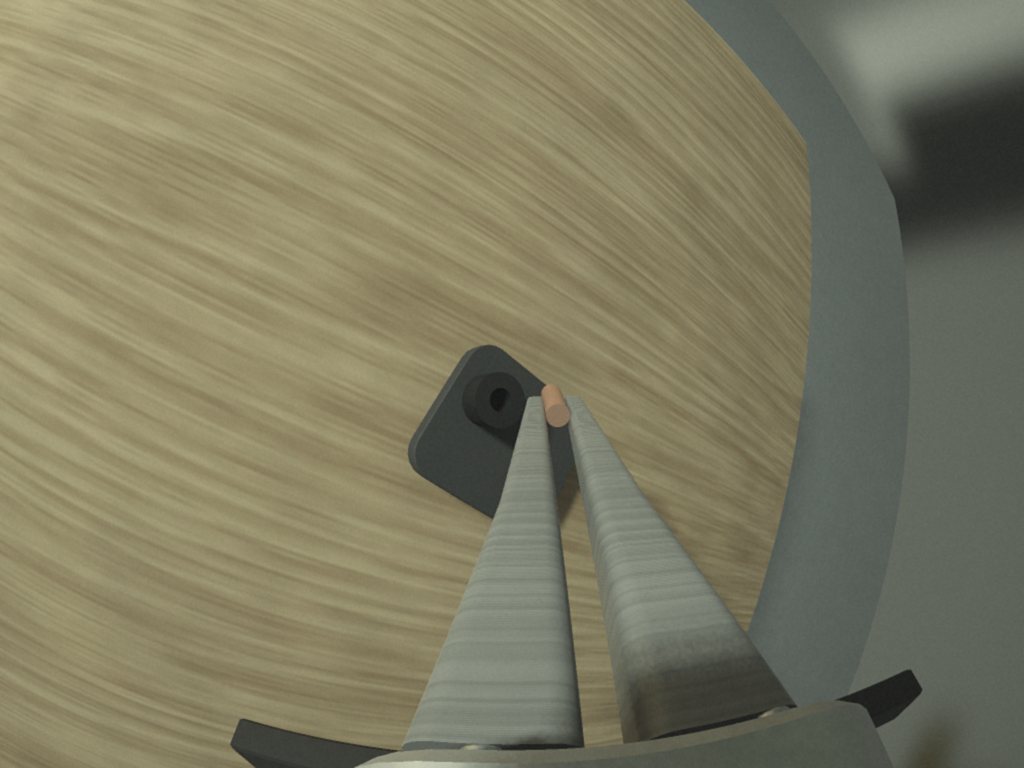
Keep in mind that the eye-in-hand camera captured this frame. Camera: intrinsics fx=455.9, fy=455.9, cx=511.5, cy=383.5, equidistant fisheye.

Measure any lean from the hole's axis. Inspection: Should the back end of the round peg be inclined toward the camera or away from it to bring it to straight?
The back end should be inclined 31° away from the camera.
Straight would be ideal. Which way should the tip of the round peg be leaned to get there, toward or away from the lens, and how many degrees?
Toward the lens, 31°
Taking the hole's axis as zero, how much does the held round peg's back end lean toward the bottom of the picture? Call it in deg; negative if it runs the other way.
14
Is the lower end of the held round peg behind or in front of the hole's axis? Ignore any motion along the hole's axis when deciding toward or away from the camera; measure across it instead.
Behind
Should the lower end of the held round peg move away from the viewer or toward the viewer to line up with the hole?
Toward
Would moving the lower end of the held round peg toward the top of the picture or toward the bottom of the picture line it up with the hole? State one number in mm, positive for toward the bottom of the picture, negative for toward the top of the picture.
1.2
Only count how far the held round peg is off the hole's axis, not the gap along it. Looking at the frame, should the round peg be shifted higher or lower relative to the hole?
Lower
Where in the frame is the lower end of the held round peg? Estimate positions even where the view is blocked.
(551, 394)
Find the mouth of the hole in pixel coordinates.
(500, 400)
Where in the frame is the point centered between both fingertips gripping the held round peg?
(553, 402)
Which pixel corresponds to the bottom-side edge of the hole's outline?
(501, 412)
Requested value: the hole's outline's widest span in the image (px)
24
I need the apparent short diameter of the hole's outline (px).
21
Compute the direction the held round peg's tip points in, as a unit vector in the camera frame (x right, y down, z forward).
[0.01, -0.21, 0.98]
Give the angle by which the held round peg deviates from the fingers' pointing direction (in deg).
12
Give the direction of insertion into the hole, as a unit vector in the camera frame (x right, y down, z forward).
[-0.50, 0.05, 0.87]
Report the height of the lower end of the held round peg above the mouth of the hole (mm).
17.7
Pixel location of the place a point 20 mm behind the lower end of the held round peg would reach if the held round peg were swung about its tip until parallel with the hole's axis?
(583, 391)
